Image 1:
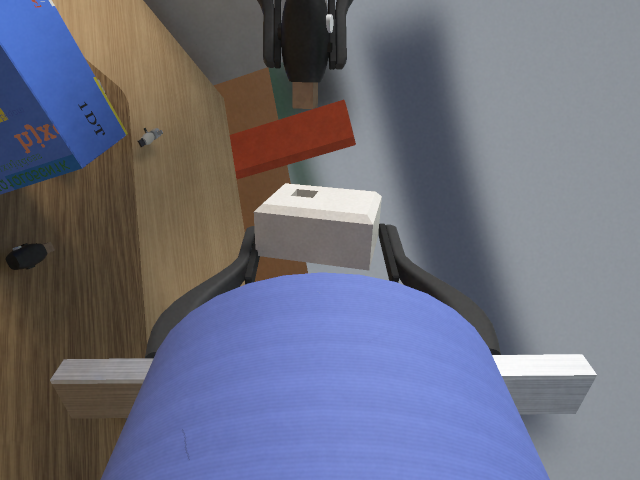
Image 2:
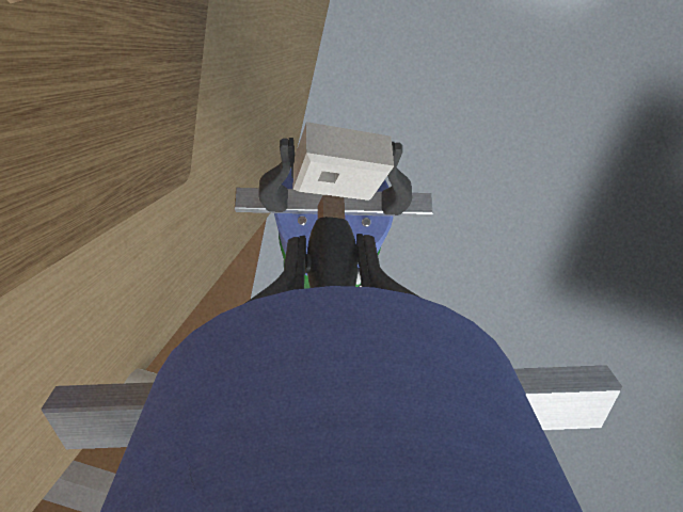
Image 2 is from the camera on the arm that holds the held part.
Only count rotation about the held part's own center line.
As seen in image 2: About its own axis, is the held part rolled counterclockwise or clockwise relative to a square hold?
clockwise
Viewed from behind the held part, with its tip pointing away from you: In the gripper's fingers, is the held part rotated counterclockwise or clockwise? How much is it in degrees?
clockwise, 16 degrees
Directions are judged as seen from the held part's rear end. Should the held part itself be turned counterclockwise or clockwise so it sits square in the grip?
counterclockwise
